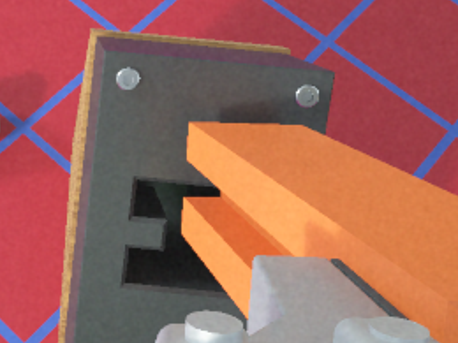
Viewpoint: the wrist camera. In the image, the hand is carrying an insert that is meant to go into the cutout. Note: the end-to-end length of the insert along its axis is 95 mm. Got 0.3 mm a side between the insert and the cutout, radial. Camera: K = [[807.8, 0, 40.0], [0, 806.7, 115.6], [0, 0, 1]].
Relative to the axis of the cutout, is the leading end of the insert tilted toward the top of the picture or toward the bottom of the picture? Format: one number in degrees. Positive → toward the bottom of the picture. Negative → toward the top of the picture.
+1

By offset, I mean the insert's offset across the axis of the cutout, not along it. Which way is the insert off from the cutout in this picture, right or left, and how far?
Right, 9 mm

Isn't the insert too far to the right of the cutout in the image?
Yes

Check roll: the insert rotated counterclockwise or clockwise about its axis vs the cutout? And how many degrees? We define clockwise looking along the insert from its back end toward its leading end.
3 deg counterclockwise

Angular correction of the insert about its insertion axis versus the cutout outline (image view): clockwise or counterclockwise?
clockwise

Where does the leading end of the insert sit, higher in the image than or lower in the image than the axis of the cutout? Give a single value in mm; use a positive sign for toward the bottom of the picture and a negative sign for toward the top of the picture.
-16

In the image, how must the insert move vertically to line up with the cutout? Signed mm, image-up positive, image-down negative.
-16 mm

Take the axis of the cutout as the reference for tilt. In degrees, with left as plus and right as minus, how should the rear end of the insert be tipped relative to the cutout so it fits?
+5°

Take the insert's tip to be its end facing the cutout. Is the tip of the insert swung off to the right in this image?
No.

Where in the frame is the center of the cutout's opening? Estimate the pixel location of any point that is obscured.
(185, 238)

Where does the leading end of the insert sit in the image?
(239, 178)

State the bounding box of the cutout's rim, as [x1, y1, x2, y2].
[126, 180, 245, 294]

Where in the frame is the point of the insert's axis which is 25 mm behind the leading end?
(283, 212)

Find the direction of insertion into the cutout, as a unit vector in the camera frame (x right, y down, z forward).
[0.02, -0.18, 0.98]

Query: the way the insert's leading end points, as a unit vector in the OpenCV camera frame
[-0.07, -0.16, 0.98]

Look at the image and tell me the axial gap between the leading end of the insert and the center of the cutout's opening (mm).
8

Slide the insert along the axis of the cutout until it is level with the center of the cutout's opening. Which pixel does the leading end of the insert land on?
(231, 168)

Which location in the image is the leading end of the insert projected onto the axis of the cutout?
(191, 250)
